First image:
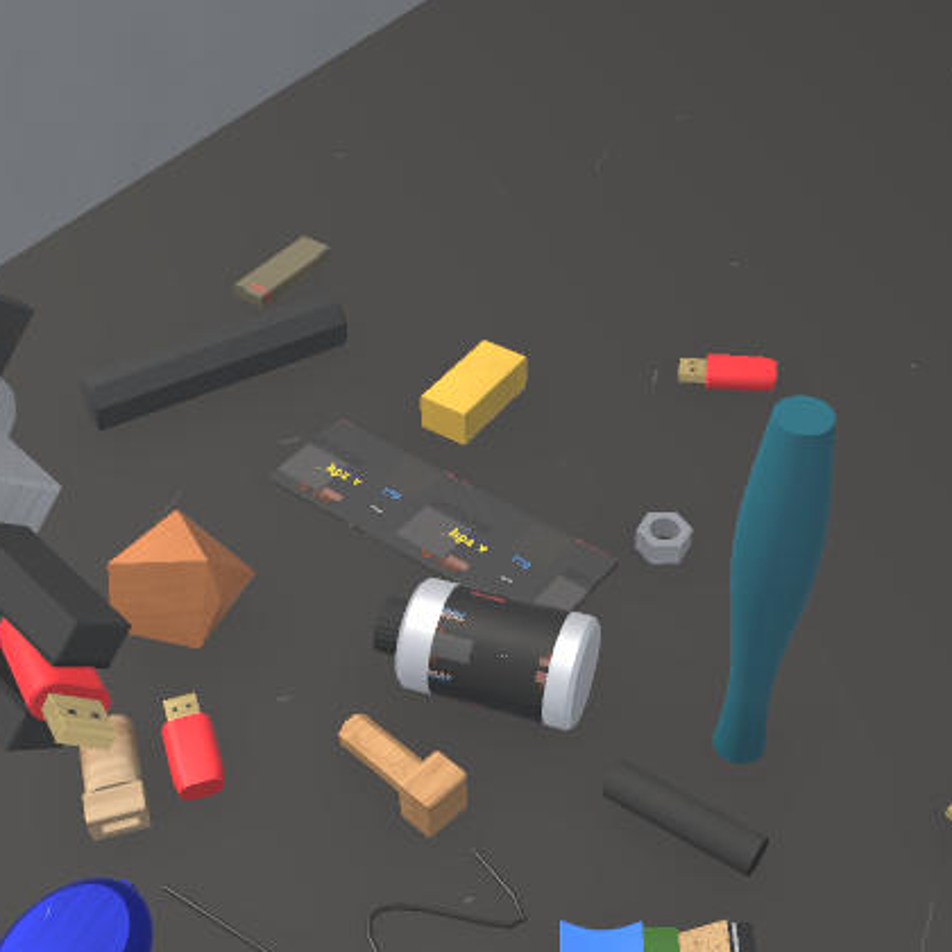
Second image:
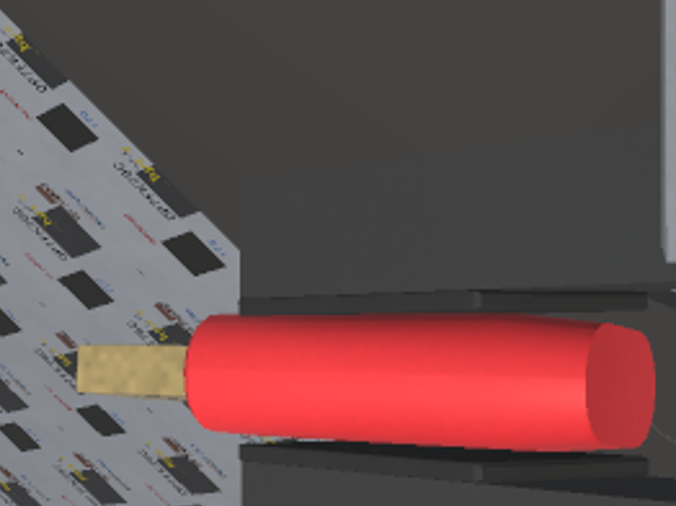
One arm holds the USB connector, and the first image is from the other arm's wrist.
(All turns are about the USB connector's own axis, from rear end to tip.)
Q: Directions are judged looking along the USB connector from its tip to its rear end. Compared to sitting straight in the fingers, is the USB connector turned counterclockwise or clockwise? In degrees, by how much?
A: counterclockwise, 5 degrees
